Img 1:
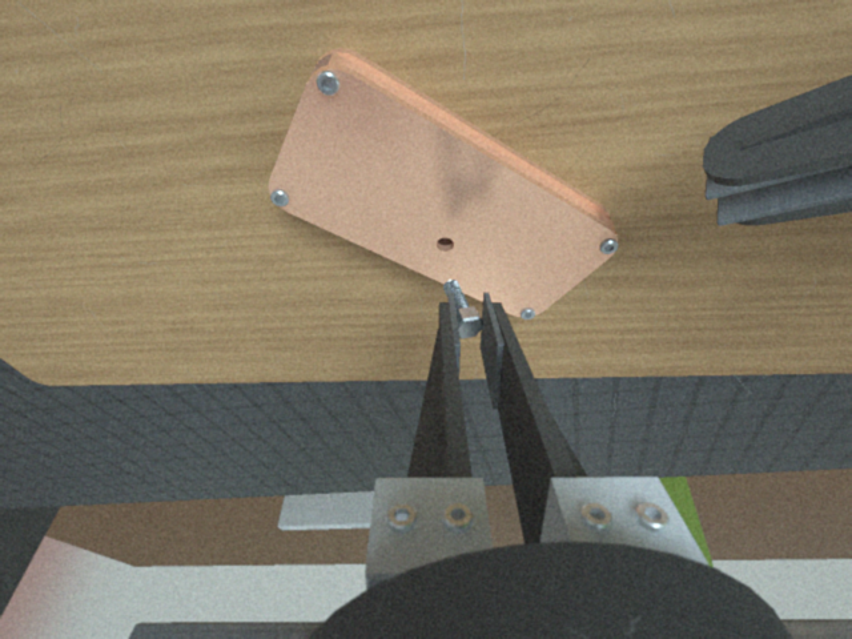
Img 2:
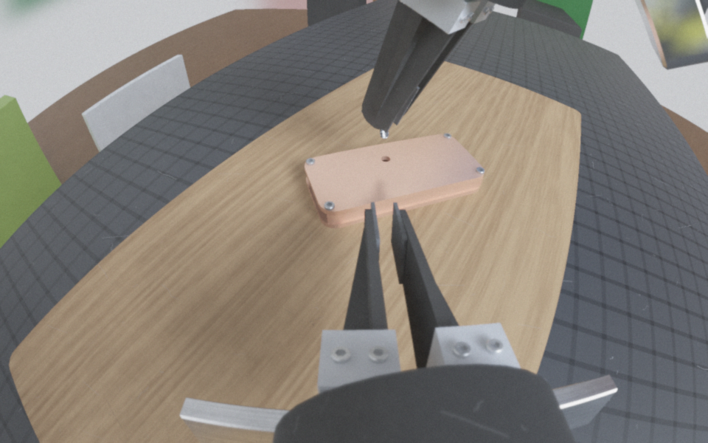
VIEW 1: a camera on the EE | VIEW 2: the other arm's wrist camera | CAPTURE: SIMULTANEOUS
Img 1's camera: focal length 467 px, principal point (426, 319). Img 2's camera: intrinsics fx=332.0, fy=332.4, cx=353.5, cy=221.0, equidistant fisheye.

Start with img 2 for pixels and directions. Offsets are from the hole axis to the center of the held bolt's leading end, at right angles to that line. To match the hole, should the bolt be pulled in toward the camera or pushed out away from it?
Pushed out
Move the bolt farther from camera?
Yes
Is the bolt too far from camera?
No
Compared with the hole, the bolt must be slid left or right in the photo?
Right
